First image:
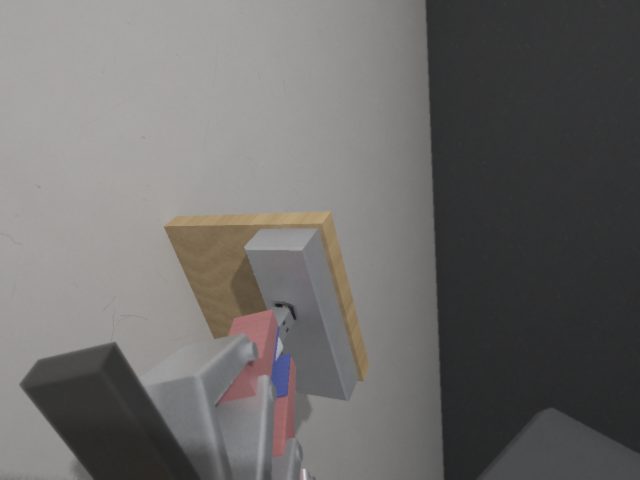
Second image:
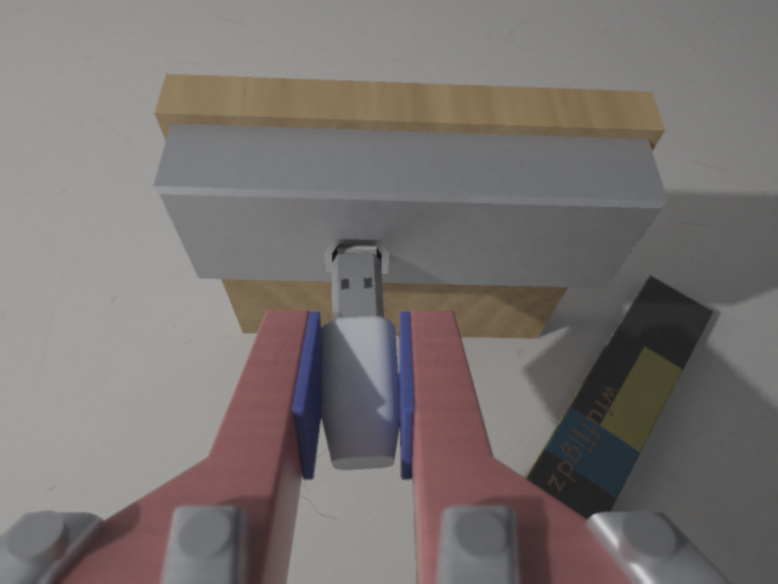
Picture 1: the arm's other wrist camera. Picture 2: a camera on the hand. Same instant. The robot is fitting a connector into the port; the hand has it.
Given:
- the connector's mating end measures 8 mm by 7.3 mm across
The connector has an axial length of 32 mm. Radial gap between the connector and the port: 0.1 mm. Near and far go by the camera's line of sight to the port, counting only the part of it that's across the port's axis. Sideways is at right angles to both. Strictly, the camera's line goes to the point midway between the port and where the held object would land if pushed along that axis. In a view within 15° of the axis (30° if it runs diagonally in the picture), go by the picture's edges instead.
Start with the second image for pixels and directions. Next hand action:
Tilt the connector's tail end 3° left, pivoting on its leading end. Turn it 3° clockwise, as seen from its tail end. Then guide it straight in.
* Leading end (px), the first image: [284, 315]
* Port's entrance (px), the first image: [285, 312]
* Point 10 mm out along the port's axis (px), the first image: [273, 330]
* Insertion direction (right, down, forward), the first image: [0.38, -0.52, 0.76]
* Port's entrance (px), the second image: [356, 256]
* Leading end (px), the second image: [356, 264]
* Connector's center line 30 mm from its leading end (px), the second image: [362, 449]
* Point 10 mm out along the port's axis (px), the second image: [355, 309]
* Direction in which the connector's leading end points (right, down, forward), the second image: [-0.06, -0.88, 0.48]
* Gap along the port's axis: 1 mm
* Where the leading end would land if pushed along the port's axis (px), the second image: [356, 256]
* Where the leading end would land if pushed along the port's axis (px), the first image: [285, 312]

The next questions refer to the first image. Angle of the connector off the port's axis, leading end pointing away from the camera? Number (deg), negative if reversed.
-4
